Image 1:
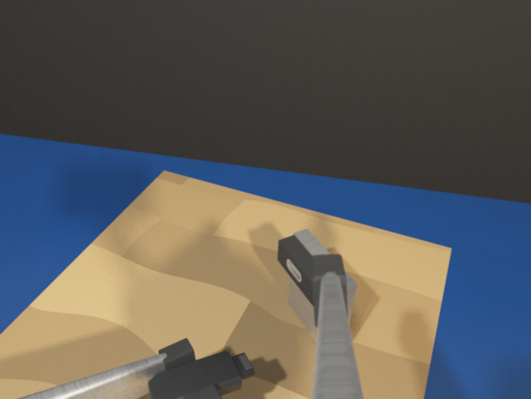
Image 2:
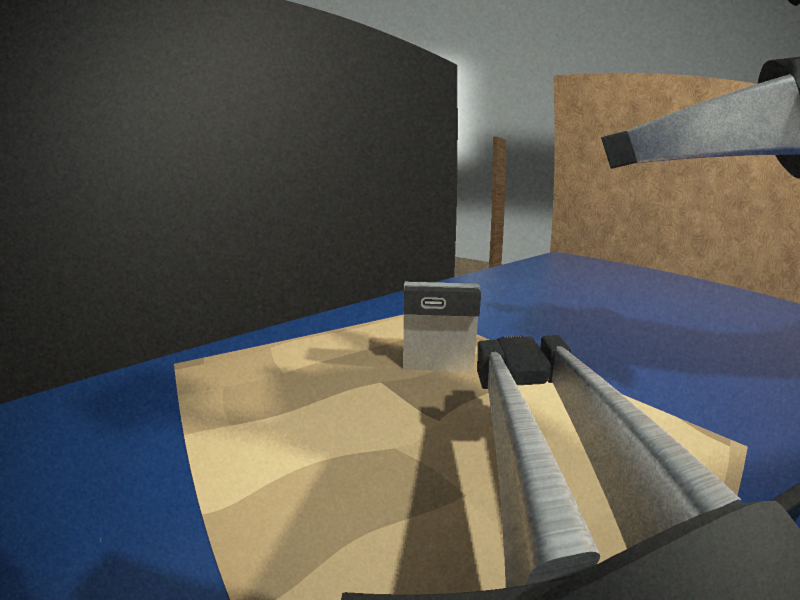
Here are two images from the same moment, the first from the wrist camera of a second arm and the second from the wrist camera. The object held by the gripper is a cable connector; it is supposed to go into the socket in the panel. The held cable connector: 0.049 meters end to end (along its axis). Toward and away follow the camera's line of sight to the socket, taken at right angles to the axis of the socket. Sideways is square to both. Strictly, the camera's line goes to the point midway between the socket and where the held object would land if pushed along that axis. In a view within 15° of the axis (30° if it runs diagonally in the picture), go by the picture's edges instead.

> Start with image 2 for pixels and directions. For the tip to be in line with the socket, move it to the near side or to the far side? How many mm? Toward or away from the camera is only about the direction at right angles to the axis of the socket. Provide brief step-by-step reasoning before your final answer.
Image 2: tip at [512, 340], socket at [433, 303]
Image 1: tip at [249, 363], socket at [293, 270]
Let g be the gap along the axis, d the offset away from image 2's camera, and s the offset to the right in image 2
s ≈ 37.6 mm
In image 2 it looks 21.6 mm out along the axis: 0.29 g + 0.92 d - 0.27 s = 21.6
In image 1 it looks 36.7 mm out along the axis: 0.92 g + 0.2 d - 0.34 s = 36.7
Solving: g = 49.7 mm, d = 18.9 mm
=> near side, 18.9 mm
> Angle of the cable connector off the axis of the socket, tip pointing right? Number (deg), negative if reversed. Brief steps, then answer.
Tip at [512, 340]
30 mm back along its center line: [522, 361]
If it were straight, that would be at [525, 365]
The difference has a component of 1.8 px left
At about 2.15 px/mm, that's 1.8 / 2.15 = 0.8 mm
Its rear end leans asin(0.8 / 30) = 2° that way, so its tip points right
=> 2
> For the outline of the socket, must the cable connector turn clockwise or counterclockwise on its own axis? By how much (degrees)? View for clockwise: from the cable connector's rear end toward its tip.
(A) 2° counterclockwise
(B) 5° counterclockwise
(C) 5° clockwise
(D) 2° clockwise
C
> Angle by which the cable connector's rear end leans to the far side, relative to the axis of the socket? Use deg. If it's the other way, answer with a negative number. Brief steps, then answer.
If it were straight, the cable connector would be seen about 26° from end-on
It's seen about 21° from end-on
Its rear end leans 26 - 21 = 5° to the near side, so its tip points to the far side
=> -5
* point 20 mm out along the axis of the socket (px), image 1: [263, 281]
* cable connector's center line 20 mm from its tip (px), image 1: [211, 376]
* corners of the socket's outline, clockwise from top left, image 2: [422, 298], [444, 299], [444, 307], [422, 306]
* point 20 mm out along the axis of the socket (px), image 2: [433, 312]
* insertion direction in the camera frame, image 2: [0.08, -0.29, 0.95]
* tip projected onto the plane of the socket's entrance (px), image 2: [496, 311]
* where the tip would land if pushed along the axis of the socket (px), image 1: [333, 327]
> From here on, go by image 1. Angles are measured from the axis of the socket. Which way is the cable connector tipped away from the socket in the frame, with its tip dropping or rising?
dropping
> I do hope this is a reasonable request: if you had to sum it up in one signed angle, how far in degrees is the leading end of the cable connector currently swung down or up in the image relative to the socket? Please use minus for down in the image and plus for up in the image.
-5°
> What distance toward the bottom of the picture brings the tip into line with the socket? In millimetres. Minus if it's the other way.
-36.5
